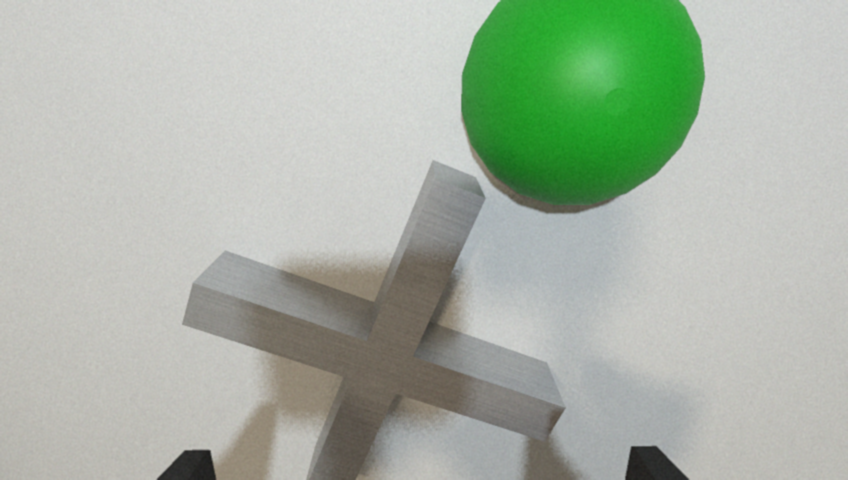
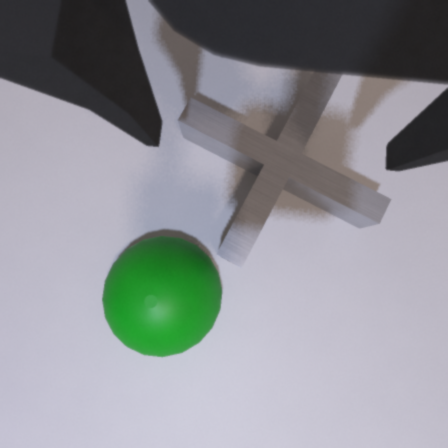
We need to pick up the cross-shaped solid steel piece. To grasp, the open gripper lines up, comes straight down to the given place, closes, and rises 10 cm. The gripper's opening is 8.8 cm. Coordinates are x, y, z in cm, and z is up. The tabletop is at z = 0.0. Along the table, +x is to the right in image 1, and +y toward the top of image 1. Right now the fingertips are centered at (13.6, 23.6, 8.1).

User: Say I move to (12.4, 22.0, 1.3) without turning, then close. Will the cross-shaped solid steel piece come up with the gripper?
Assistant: Yes
